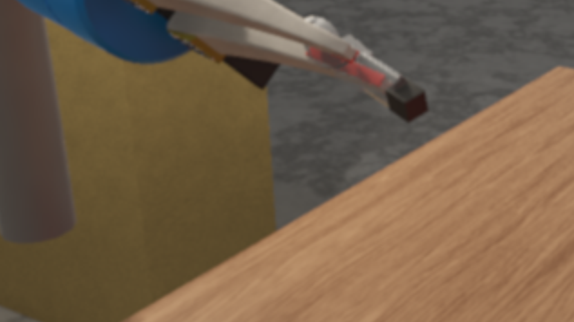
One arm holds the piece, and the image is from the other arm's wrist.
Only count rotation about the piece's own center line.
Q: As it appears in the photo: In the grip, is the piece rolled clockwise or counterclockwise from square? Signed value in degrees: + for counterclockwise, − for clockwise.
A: -29

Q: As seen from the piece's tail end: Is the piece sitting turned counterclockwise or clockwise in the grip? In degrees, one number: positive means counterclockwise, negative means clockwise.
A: 29
